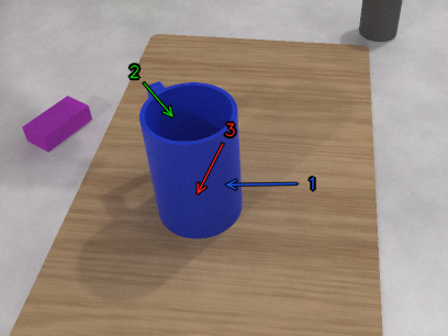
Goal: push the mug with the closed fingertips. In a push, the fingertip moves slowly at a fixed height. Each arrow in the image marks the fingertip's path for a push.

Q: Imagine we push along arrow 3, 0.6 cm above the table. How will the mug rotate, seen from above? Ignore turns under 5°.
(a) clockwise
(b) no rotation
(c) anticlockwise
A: b
